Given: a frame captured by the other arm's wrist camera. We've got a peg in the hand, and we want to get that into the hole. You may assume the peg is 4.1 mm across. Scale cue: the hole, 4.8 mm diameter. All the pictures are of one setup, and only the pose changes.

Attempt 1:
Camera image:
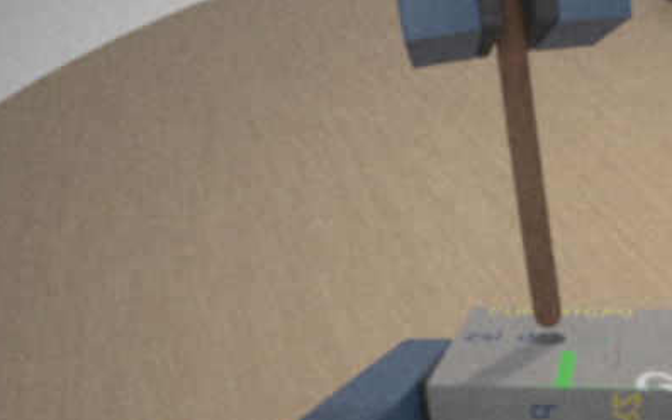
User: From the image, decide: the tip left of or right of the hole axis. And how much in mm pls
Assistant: 0.1 mm right
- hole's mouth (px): [549, 338]

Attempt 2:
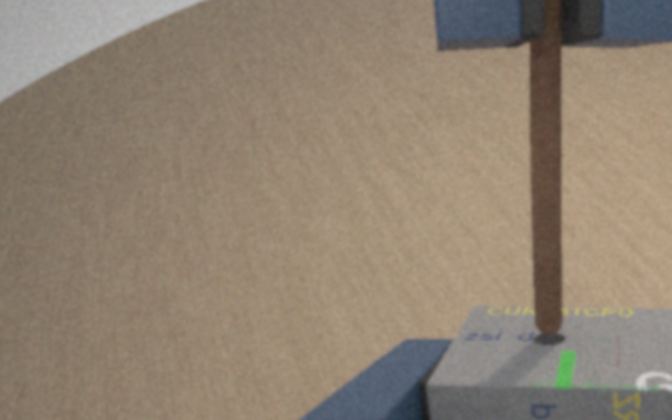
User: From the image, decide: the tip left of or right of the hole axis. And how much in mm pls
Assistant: 0.0 mm
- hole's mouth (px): [549, 338]

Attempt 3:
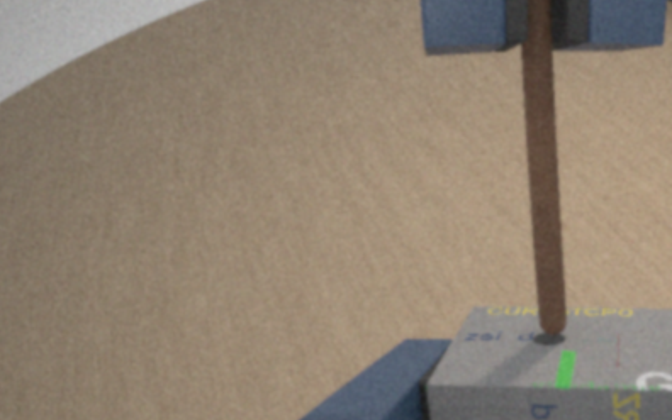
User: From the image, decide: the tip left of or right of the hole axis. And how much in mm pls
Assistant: 0.7 mm right
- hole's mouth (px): [549, 338]

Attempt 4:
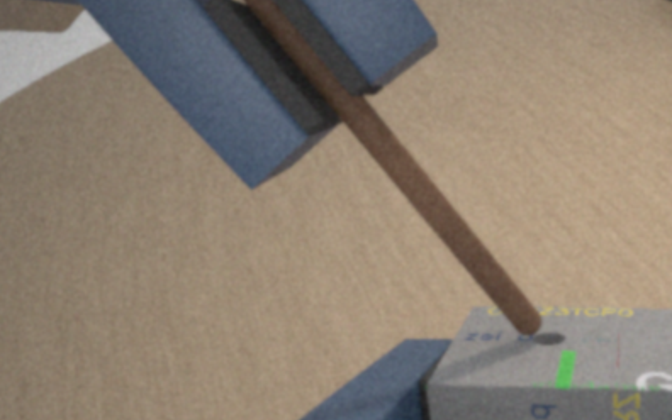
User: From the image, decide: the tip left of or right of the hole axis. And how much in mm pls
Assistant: 1.9 mm left
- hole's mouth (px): [549, 338]

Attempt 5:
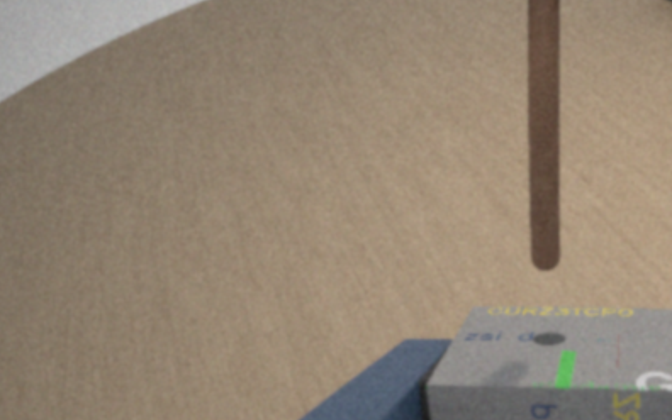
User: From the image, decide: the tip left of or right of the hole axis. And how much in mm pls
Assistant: 0.2 mm left
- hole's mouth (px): [549, 338]

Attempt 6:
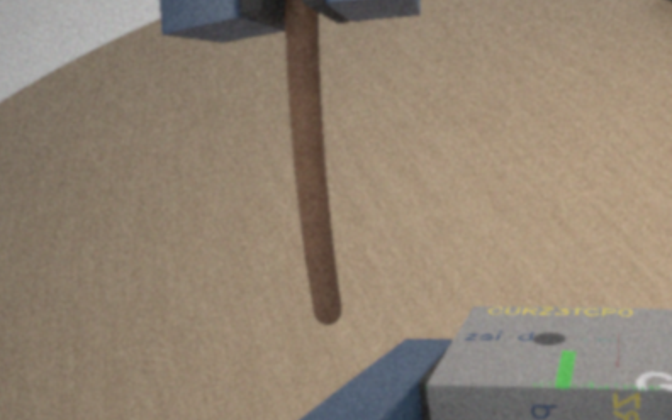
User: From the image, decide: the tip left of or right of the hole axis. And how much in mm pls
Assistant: 30.8 mm left
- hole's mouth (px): [549, 338]

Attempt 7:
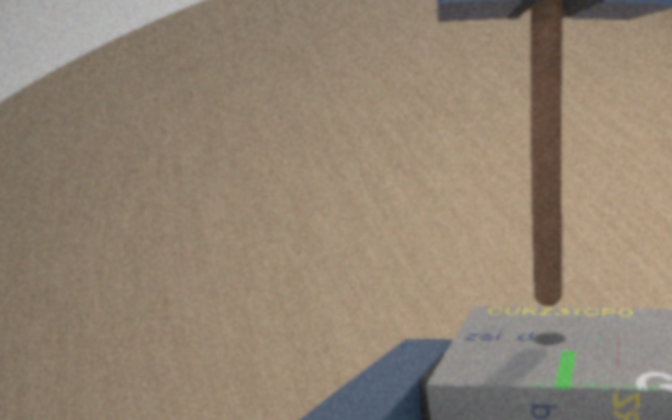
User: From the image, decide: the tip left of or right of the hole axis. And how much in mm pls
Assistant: 0.0 mm
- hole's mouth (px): [549, 338]

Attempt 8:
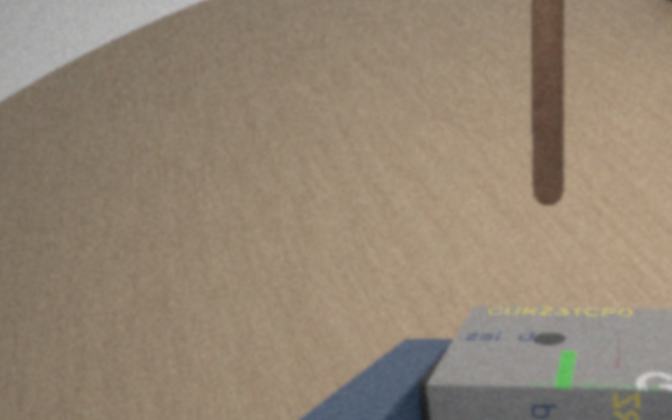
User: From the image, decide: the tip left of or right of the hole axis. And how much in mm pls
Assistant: 0.3 mm right
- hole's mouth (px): [549, 338]
